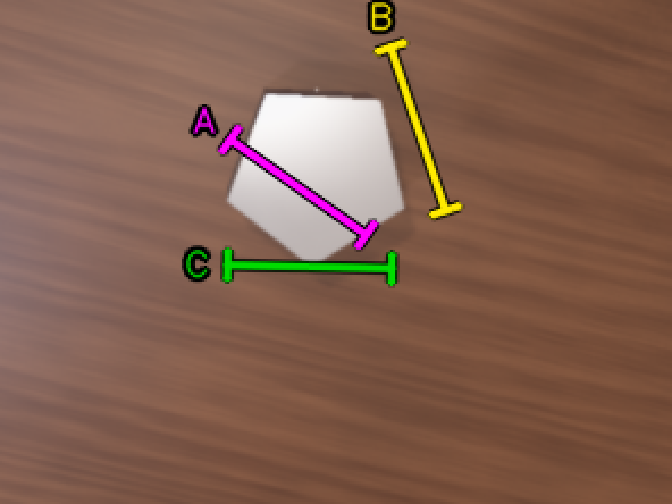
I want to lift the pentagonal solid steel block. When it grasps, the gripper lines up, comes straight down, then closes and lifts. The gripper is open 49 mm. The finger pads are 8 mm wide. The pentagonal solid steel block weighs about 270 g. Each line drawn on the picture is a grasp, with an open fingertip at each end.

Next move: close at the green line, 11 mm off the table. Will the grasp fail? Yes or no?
Yes
